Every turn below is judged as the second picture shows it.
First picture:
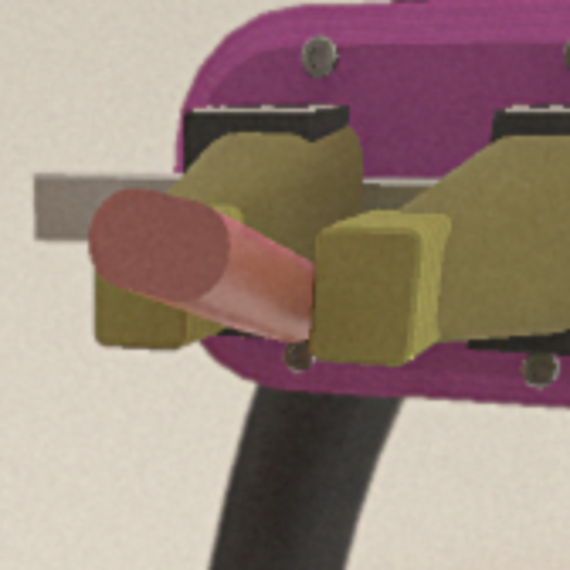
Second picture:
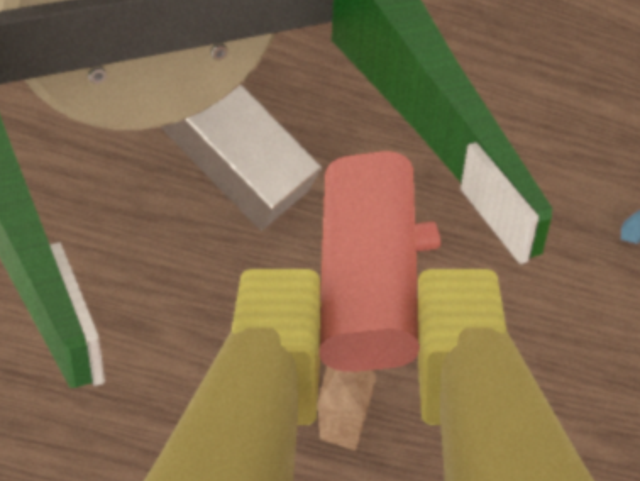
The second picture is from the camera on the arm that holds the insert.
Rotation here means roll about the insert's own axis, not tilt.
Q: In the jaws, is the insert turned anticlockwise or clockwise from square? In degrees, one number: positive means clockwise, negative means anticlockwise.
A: -10
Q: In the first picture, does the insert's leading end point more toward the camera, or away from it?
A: toward
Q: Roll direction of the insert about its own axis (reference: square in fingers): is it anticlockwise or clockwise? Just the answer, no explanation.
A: anticlockwise
